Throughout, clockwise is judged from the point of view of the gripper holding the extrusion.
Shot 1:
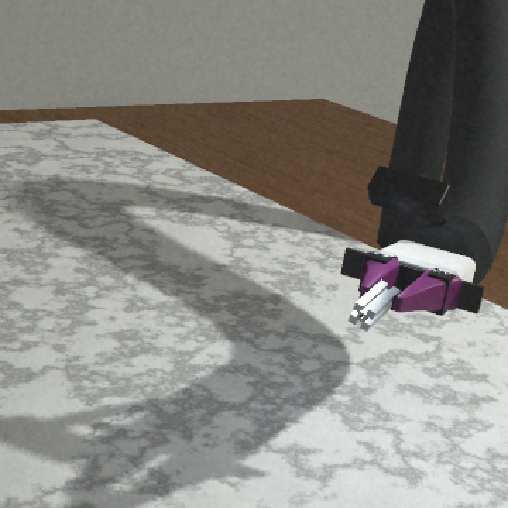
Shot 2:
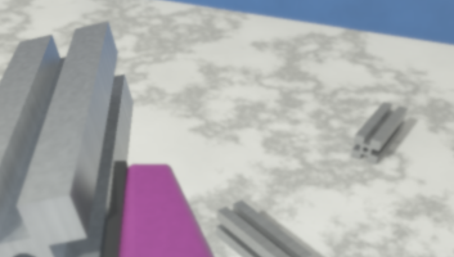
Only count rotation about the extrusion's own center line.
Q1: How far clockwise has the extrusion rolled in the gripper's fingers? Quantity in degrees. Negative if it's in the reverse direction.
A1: -13
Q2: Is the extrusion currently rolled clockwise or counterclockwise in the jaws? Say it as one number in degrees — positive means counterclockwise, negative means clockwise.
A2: 13
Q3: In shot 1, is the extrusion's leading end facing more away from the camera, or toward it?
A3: Toward
